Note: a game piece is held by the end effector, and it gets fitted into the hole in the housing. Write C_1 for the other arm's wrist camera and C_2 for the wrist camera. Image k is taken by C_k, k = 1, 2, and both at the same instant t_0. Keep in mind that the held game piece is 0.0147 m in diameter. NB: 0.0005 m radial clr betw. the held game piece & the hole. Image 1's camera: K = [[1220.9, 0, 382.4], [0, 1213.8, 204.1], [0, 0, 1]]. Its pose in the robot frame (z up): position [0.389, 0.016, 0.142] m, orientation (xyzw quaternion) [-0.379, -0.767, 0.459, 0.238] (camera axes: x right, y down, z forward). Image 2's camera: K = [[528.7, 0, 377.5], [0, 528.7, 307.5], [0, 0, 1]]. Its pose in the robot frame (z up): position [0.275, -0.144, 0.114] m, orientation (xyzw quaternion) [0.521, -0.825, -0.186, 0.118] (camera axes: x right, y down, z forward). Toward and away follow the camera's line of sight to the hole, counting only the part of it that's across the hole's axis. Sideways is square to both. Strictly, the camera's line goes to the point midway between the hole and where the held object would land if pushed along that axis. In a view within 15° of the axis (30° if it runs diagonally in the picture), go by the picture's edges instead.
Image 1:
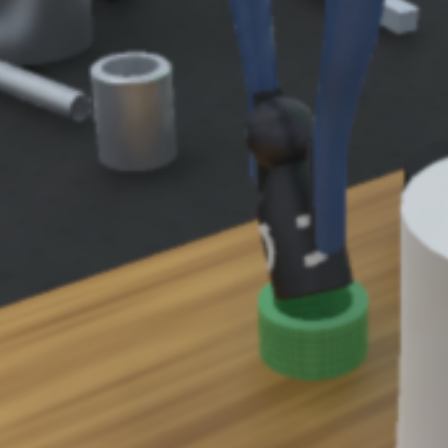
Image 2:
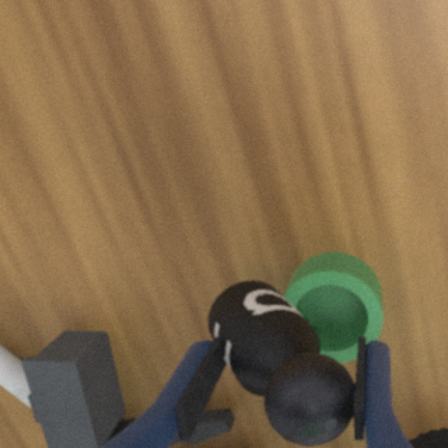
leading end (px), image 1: (314, 292)
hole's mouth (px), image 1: (313, 299)
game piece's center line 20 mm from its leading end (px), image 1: (292, 183)
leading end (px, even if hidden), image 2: (247, 316)
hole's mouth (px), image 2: (331, 319)
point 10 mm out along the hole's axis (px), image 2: (326, 342)
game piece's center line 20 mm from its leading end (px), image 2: (287, 368)
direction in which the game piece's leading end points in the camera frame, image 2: [-0.50, -0.39, 0.77]
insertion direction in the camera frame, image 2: [0.00, -0.43, 0.90]
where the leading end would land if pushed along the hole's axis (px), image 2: (259, 291)
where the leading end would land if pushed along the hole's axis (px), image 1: (314, 344)
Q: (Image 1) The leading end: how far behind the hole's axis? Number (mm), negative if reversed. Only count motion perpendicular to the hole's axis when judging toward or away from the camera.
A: -15.7
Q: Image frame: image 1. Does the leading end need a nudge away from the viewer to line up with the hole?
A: yes
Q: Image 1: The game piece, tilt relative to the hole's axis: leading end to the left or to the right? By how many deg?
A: right, 11°
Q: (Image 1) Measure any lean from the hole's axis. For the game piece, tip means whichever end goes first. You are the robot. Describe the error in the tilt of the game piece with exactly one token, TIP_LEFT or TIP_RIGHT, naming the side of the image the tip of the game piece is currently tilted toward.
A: TIP_RIGHT
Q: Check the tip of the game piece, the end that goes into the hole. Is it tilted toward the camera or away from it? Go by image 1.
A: Toward the camera
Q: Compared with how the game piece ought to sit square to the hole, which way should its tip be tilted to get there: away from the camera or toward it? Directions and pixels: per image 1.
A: Away from the camera
